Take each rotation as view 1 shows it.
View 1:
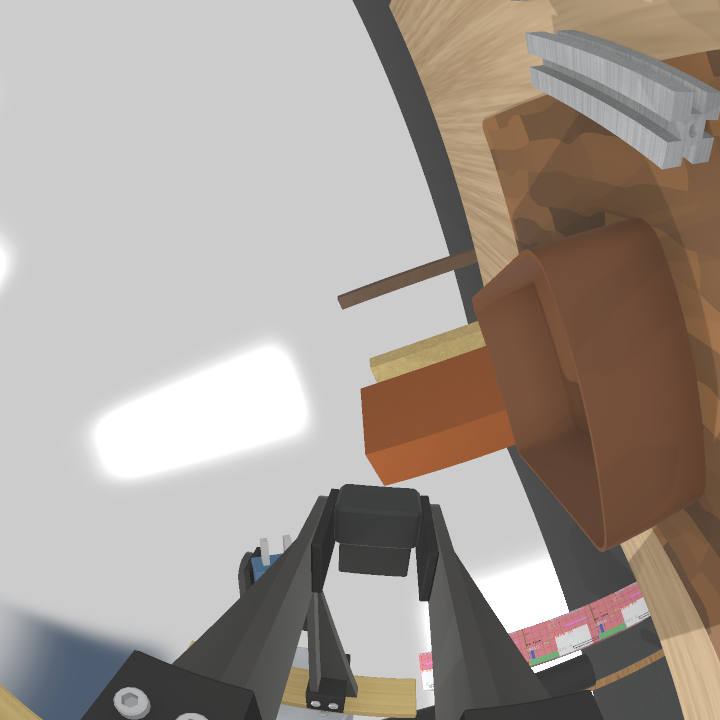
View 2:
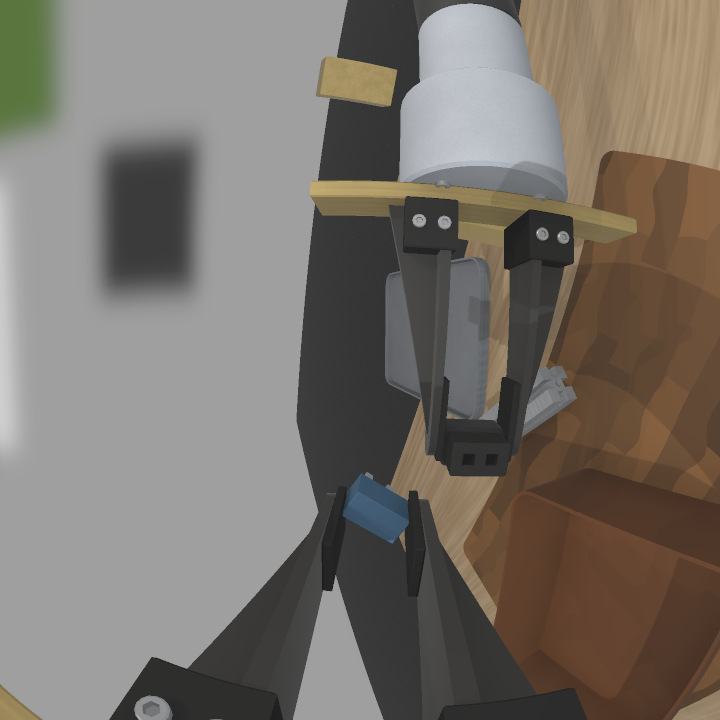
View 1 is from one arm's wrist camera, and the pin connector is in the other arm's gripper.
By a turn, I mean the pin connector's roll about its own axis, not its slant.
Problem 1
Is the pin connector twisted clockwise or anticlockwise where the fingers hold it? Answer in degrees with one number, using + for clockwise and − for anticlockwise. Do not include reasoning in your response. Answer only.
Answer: -30
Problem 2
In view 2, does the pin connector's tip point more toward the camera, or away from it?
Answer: Away
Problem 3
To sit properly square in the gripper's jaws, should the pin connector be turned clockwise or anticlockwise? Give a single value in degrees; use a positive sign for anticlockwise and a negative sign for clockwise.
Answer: -30
